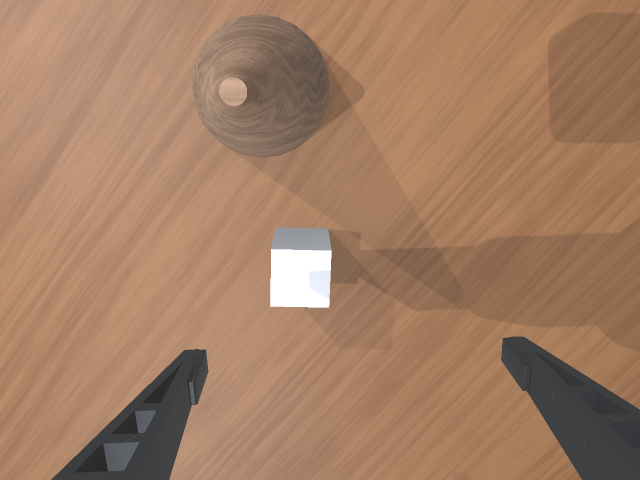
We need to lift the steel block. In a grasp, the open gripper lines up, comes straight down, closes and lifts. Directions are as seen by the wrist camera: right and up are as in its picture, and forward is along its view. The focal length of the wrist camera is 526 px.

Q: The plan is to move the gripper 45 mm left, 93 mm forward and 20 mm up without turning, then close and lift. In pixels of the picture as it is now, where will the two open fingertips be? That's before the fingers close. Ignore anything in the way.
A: [149, 263] and [324, 257]

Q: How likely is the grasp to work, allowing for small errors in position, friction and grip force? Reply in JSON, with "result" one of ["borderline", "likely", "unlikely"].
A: {"result": "borderline"}
